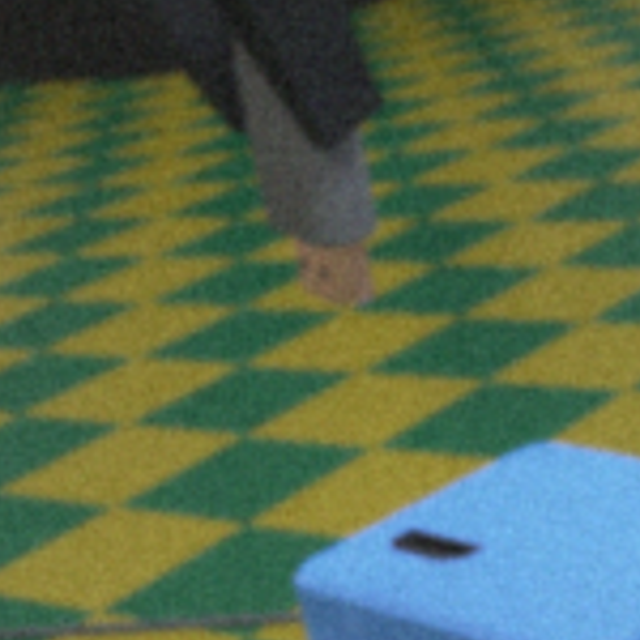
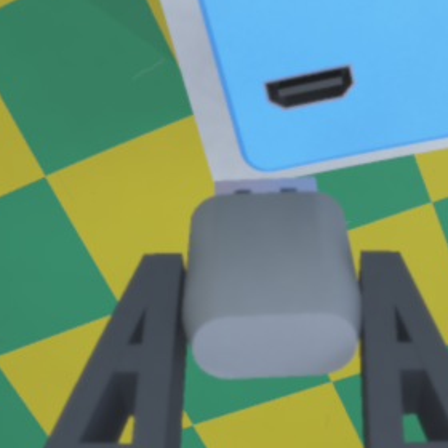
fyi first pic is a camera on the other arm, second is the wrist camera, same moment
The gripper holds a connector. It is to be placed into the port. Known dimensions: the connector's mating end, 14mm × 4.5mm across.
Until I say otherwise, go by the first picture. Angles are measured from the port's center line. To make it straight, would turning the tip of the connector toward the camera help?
Yes
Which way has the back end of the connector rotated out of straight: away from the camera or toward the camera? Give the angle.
Toward the camera, 3°
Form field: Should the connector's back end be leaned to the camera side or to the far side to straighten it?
The back end should be leaned 3° to the far side.
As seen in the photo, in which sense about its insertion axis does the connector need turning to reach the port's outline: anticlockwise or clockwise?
anticlockwise
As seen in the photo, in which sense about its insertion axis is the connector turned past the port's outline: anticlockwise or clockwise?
clockwise
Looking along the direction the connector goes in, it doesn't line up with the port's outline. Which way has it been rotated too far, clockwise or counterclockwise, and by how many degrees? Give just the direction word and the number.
clockwise 12
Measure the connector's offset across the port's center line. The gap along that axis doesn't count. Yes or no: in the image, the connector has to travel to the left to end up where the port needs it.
No
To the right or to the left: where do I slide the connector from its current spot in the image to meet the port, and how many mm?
To the right, 5.2 mm
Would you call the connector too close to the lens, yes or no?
No
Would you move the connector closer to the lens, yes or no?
Yes
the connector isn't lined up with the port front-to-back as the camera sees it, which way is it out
back, away from the camera
